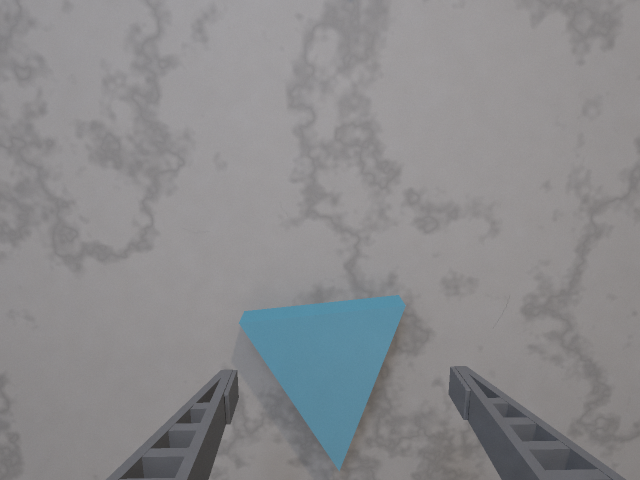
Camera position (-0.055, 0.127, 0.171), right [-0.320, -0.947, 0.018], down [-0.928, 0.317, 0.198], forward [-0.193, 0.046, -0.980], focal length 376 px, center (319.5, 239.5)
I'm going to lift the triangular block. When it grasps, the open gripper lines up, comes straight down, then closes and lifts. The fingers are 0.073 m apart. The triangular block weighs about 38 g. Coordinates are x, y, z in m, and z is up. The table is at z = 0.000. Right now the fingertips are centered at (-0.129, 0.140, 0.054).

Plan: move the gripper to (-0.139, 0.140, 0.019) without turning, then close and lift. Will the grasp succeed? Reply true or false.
false

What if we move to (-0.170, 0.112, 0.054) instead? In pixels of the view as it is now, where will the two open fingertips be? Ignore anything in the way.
(351, 457) and (550, 453)

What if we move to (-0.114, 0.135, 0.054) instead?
(238, 342) and (454, 339)
